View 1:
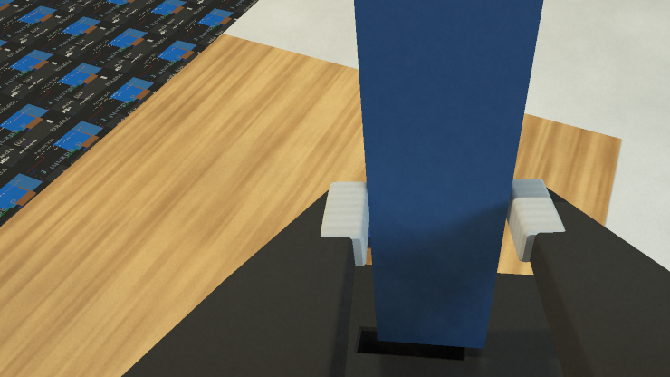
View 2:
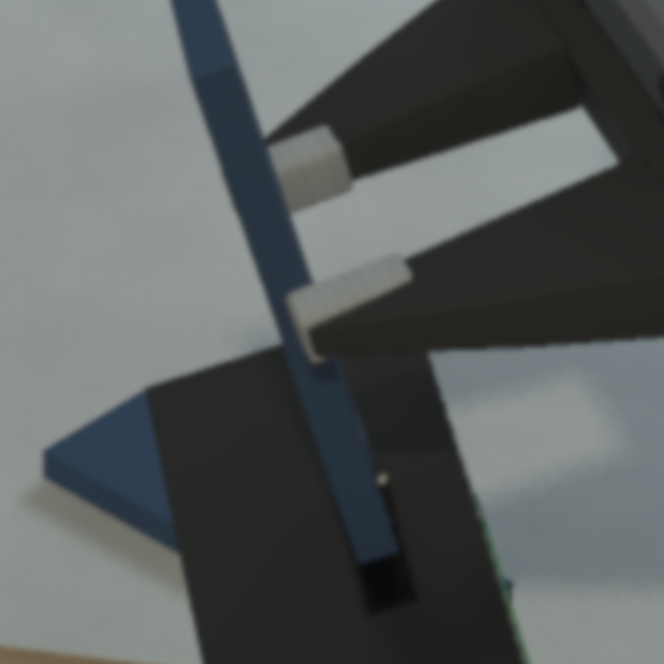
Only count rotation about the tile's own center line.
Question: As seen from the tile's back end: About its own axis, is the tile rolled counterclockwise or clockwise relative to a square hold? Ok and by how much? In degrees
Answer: clockwise, 7 degrees
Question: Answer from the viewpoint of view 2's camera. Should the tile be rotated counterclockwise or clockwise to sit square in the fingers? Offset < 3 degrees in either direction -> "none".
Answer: counterclockwise
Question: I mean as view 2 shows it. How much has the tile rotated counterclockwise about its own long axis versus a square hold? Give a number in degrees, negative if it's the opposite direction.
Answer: -7
